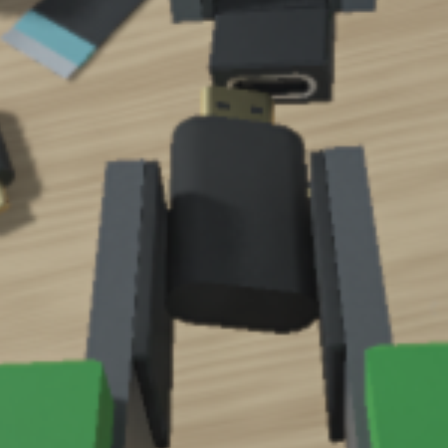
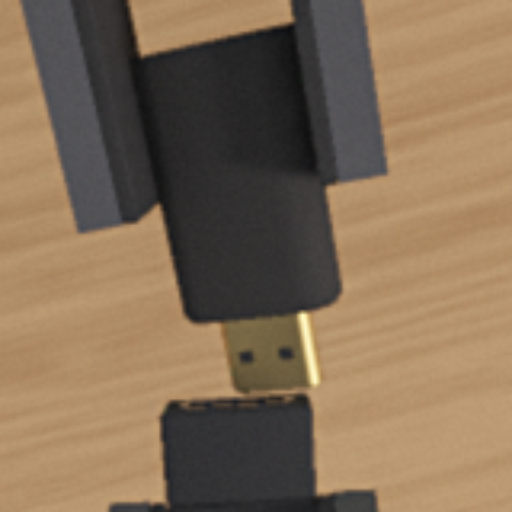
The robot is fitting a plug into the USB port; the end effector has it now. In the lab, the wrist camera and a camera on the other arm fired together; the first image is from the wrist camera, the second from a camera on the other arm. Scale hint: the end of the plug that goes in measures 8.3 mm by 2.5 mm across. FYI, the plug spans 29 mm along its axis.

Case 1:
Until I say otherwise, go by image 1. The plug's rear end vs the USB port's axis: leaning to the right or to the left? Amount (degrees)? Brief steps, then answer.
Tip at (236, 95)
20 mm back along its center line: (240, 234)
If it were straight, that would be at (219, 253)
The difference has a component of 18.9 px to the right
At about 10.23 px/mm, that's 18.9 / 10.23 = 1.8 mm
Its rear end leans asin(1.8 / 20) = 5° that way, so its tip points to the left
Final answer: Right, 5°
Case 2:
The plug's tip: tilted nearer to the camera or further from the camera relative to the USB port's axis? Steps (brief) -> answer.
Tip at (236, 95)
20 mm back along its center line: (240, 234)
If it were straight, that would be at (219, 253)
The difference has a component of 17.6 px nearer to the camera
At about 5.17 px/mm, that's 17.6 / 5.17 = 3.4 mm
Its rear end leans asin(3.4 / 20) = 10° that way, so its tip points further from the camera
Final answer: Further
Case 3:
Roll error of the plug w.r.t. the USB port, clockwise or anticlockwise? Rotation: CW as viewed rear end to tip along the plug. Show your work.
Across its tip, its midline runs from (200, 90) to (273, 100)
Matched to the USB port, that would run from (200, 100) to (273, 90)
So it's rolled about 21° clockwise
Final answer: Clockwise
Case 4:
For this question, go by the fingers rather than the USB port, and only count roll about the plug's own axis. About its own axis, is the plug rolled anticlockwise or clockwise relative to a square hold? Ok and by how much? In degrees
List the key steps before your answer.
Across its tip, its midline runs from (200, 90) to (273, 100)
Square in the fingers, that would run from (200, 98) to (273, 93)
So it's rolled about 15° clockwise
Final answer: Clockwise, 15°
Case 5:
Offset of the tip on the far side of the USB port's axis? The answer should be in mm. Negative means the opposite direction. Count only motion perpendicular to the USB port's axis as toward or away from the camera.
0.8
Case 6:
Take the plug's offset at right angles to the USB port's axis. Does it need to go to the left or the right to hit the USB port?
right
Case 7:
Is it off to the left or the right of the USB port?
left
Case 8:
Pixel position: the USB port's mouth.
(270, 86)
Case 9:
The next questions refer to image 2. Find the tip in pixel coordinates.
(278, 387)
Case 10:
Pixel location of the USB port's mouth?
(236, 402)
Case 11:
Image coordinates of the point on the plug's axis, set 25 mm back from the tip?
(220, 91)
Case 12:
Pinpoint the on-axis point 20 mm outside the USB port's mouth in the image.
(220, 167)
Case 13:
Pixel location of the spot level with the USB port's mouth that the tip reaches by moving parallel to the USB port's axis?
(278, 399)
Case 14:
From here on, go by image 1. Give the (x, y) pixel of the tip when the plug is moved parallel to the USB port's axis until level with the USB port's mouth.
(237, 88)
